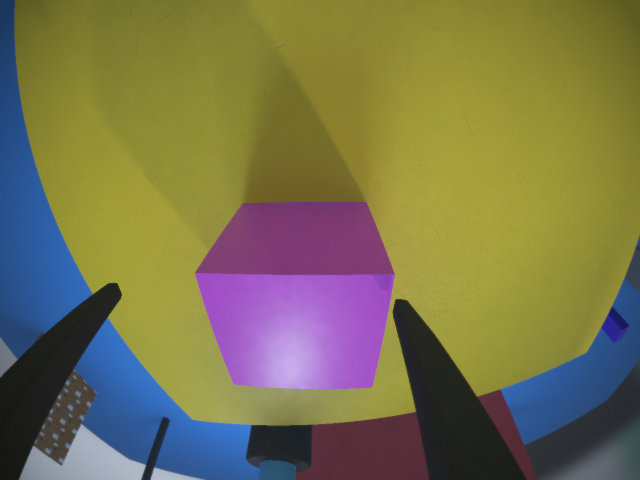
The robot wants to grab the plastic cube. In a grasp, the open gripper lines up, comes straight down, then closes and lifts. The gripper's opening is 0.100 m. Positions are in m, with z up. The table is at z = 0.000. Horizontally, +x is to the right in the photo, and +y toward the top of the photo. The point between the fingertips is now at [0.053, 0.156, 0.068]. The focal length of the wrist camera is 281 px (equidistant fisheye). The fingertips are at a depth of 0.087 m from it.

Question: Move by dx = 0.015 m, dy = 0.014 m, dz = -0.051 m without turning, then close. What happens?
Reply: It slips out as the fingers close.

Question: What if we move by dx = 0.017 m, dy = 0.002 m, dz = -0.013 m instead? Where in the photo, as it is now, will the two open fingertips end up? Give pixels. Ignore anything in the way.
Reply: [167, 269] and [430, 277]

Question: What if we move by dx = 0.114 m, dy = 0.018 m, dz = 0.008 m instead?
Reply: [457, 266] and [626, 261]

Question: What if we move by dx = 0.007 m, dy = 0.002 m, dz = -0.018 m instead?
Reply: [153, 260] and [402, 270]
